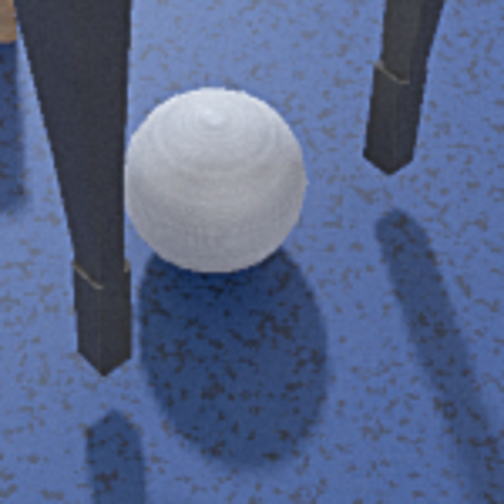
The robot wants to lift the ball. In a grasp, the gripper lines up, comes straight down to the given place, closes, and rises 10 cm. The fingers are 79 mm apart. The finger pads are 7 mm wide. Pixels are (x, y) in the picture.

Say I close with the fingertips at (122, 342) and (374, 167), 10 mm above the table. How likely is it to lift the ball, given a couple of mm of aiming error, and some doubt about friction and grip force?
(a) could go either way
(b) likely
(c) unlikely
a
